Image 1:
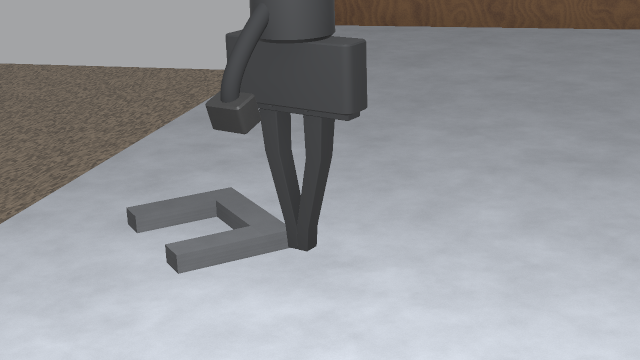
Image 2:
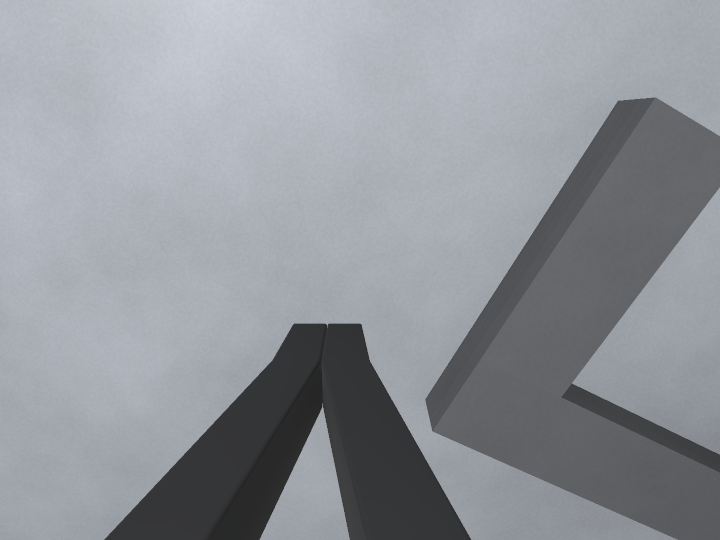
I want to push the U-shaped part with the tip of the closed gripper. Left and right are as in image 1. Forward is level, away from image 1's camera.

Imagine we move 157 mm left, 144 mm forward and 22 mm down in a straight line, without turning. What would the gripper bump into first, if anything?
The U-shaped part
